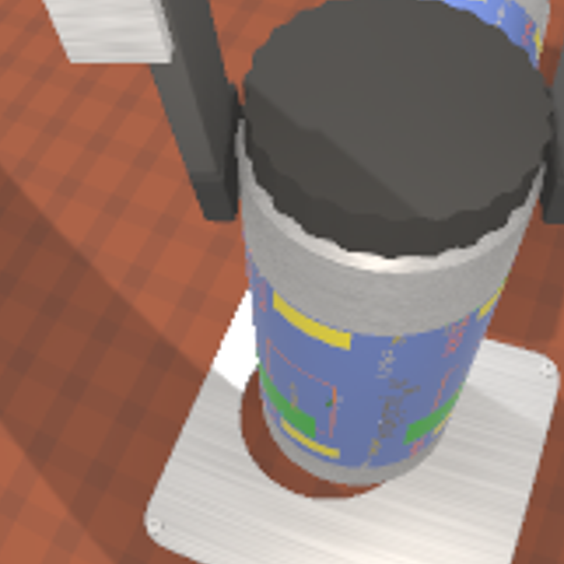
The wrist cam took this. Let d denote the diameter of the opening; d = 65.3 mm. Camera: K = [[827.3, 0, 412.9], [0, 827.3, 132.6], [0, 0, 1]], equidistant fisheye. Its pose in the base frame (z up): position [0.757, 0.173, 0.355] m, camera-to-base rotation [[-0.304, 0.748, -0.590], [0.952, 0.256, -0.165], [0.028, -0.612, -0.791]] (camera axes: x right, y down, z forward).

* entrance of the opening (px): (330,411)
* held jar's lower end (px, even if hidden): (356,398)
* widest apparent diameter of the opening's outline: 183 px
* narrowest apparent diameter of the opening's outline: 170 px
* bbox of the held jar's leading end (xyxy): [268, 322, 442, 480]
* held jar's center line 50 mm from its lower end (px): (365,331)

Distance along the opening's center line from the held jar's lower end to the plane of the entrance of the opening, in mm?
Can't tell exactly at this size: probably 0 to 21 mm. A closer look would settle it.
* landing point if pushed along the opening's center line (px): (357,411)
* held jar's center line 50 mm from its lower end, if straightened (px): (350,340)

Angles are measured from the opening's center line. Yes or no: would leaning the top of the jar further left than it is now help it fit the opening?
yes

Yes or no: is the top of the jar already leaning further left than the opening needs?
no

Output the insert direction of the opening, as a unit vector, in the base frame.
[0.00, 0.00, -1.00]

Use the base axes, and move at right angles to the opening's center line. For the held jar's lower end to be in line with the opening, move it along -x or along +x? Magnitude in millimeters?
+x, 3.0 mm

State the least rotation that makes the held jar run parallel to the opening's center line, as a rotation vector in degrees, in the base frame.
[4, 5, 0]

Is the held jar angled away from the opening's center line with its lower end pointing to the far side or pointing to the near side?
near side

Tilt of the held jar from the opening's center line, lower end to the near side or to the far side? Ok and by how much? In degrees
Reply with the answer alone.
near side, 2.6°
